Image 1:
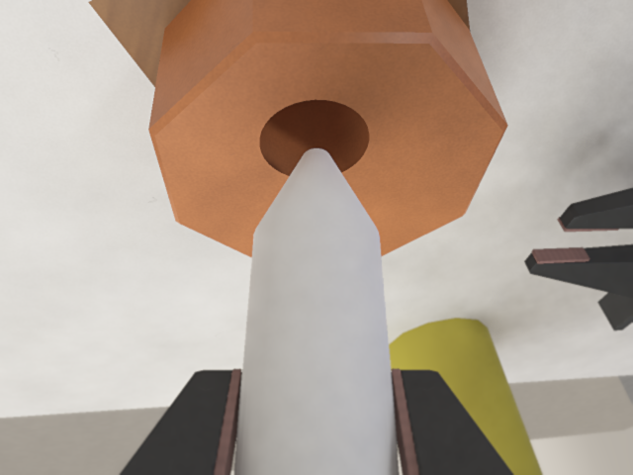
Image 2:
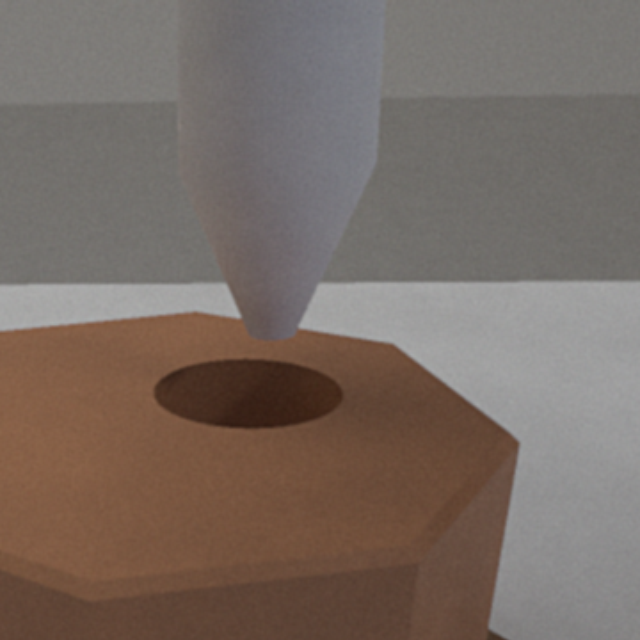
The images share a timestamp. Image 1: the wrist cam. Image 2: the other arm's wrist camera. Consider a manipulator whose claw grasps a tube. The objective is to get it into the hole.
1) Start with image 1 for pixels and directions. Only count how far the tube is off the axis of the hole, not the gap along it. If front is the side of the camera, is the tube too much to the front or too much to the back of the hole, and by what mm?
Too much to the front, 3.7 mm.
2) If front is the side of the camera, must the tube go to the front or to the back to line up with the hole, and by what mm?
To the back, 3.7 mm.
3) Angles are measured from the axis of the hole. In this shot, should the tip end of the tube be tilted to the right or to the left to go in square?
It should be tilted to the left.
